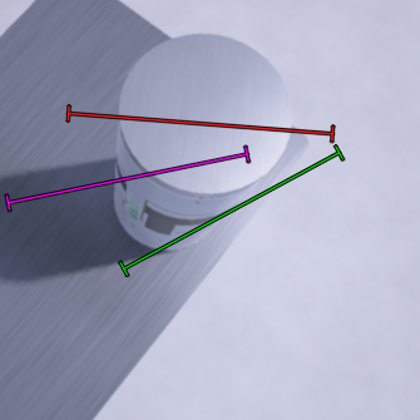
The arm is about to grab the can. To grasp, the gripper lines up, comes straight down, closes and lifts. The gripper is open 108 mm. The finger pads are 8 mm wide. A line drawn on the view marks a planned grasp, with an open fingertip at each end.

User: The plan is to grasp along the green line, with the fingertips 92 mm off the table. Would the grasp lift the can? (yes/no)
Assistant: no
